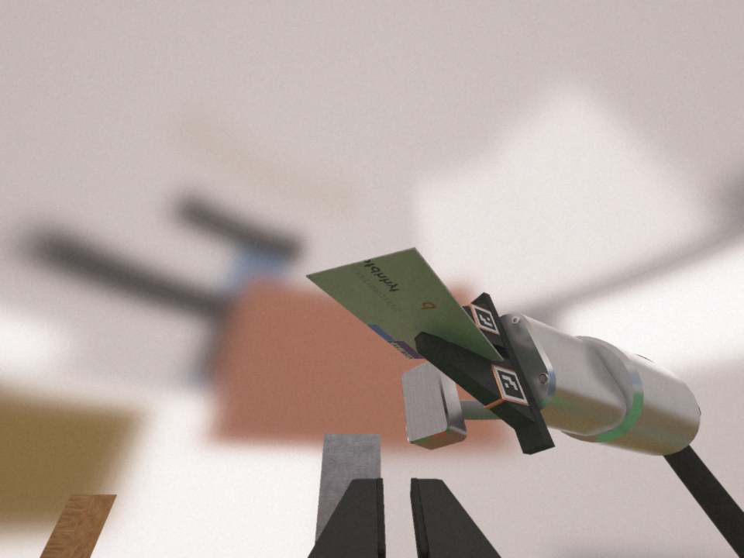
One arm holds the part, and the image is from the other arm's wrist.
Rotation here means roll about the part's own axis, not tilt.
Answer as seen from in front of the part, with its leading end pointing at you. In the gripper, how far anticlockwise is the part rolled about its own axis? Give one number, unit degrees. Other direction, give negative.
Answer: -21
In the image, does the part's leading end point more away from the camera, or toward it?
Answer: toward
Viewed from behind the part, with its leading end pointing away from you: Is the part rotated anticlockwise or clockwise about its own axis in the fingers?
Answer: anticlockwise
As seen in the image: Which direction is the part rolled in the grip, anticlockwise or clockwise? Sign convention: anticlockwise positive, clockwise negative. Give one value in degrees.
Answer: -21
